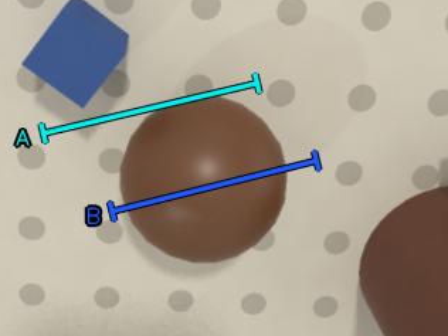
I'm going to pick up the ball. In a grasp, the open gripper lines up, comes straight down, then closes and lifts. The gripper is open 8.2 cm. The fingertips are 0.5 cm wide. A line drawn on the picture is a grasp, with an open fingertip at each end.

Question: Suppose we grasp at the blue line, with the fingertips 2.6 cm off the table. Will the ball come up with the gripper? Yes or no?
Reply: Yes
